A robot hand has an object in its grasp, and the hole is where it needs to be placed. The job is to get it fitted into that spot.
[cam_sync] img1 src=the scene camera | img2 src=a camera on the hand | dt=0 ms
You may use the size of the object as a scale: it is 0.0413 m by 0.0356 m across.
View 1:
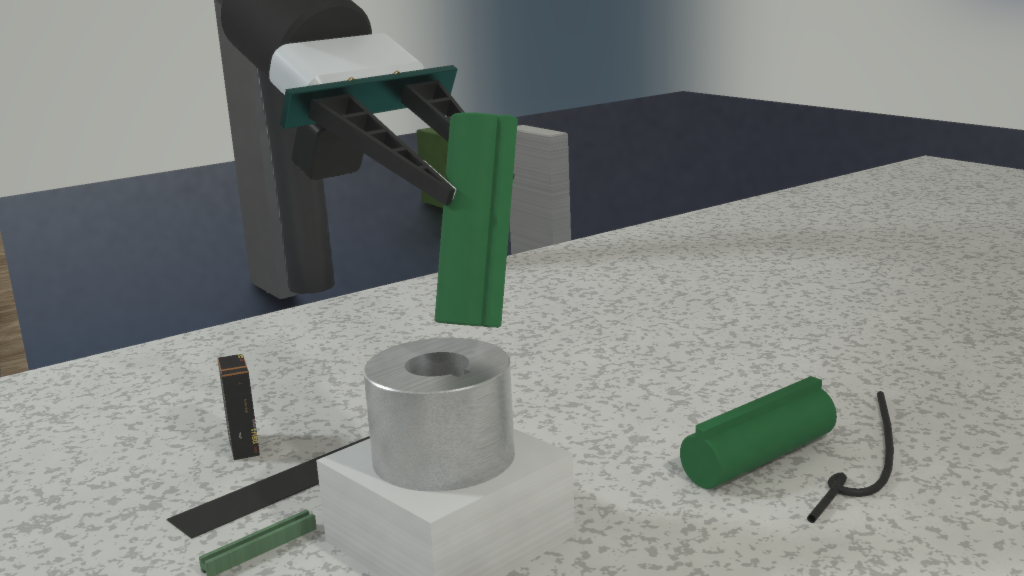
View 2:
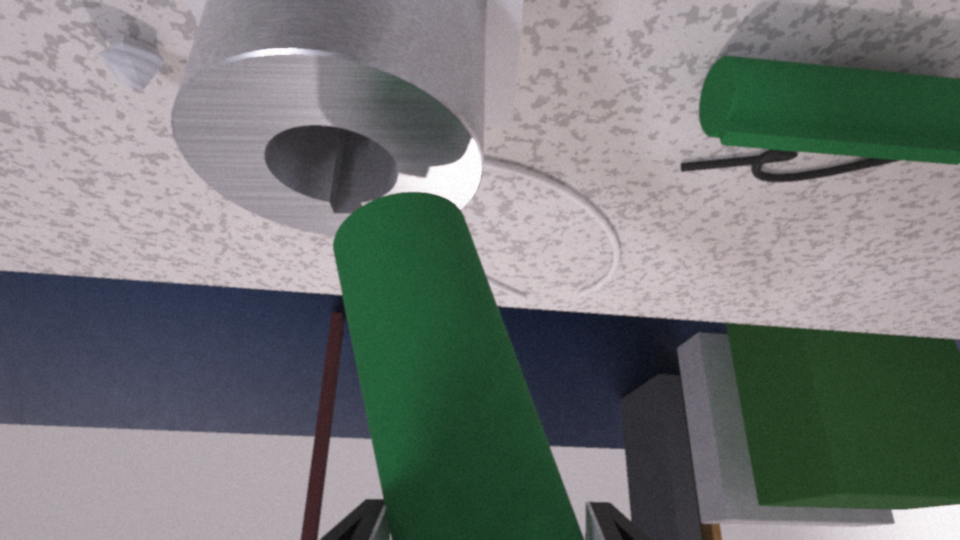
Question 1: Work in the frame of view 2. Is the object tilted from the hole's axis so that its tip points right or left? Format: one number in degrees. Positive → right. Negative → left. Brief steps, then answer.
Tip at (400, 235)
50 mm back along its center line: (449, 406)
If it were straight, that would be at (383, 425)
The difference has a component of 58.4 px right
At about 4.43 px/mm, that's 58.4 / 4.43 = 13.2 mm
Its back end leans asin(13.2 / 50) = 15° that way, so its tip points left
Answer: -15
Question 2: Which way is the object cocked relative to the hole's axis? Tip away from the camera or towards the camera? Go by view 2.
away
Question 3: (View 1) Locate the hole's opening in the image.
(436, 363)
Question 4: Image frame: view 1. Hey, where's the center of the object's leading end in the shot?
(466, 324)
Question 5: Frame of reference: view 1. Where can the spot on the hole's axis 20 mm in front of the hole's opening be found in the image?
(434, 329)
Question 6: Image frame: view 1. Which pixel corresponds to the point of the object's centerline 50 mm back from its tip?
(473, 235)
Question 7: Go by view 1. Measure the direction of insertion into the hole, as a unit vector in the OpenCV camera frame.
[0.05, 0.95, 0.31]
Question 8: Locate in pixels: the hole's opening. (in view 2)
(332, 168)
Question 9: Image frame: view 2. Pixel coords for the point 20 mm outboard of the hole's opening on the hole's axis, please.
(323, 231)
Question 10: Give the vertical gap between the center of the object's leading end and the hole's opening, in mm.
18.6 mm
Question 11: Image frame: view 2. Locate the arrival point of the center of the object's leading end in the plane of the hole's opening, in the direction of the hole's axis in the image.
(405, 177)
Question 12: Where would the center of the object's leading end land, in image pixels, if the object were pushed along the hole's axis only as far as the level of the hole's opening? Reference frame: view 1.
(468, 355)
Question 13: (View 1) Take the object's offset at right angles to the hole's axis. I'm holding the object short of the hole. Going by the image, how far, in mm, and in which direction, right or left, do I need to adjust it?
17.6 mm, left
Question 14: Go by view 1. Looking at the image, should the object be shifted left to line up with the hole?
Yes
